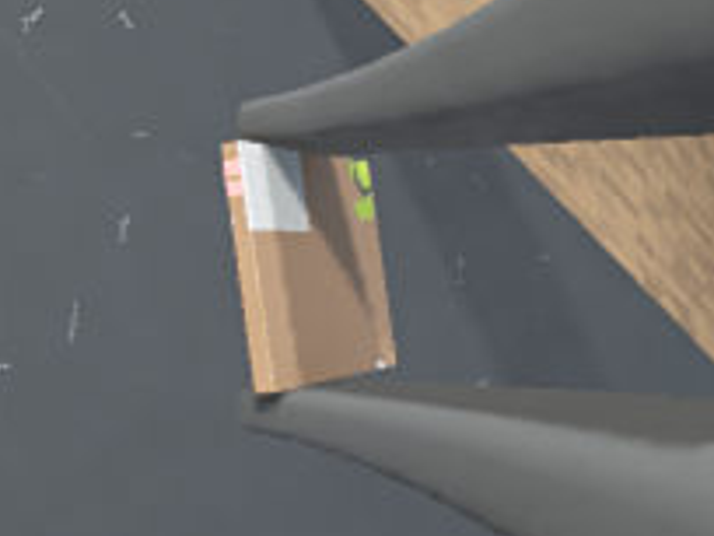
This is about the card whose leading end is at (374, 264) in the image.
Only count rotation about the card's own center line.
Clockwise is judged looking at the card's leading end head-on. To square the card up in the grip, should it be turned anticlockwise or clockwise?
anticlockwise

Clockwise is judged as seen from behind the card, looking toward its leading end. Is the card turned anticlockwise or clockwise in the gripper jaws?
anticlockwise

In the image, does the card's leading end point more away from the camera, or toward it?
away

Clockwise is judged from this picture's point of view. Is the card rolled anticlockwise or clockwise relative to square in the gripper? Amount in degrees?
8° anticlockwise
